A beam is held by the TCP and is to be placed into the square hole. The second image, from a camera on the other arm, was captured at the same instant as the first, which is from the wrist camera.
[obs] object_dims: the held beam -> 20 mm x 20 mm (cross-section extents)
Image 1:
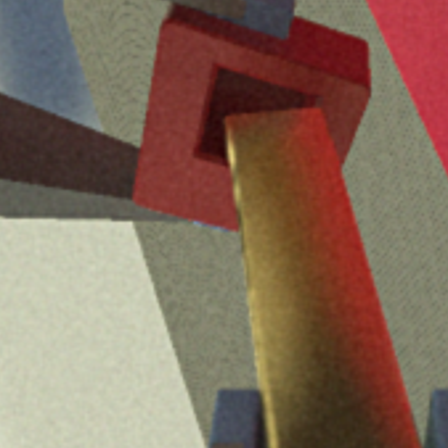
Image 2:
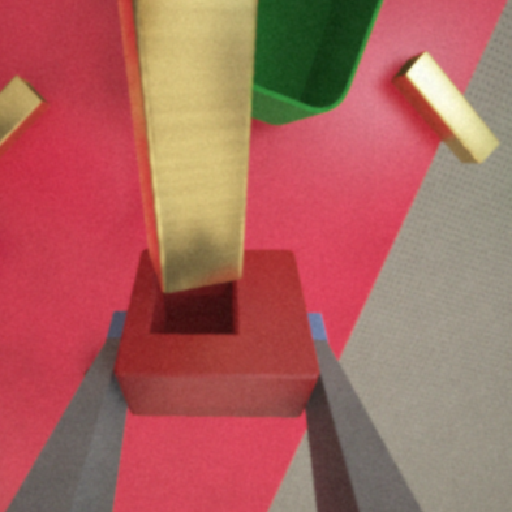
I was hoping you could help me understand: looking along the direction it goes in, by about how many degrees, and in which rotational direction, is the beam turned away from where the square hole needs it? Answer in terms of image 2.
19° counterclockwise
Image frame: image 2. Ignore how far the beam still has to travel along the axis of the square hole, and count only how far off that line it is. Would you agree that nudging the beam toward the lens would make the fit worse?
No
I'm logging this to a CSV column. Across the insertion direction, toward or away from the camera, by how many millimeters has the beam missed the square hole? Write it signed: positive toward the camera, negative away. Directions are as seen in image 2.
-5.2
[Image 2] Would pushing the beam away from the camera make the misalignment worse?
Yes
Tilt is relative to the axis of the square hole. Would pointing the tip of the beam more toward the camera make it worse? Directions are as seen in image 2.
Yes
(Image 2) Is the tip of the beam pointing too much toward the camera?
Yes
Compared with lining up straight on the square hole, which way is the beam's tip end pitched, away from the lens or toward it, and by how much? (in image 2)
Toward the lens, 11°
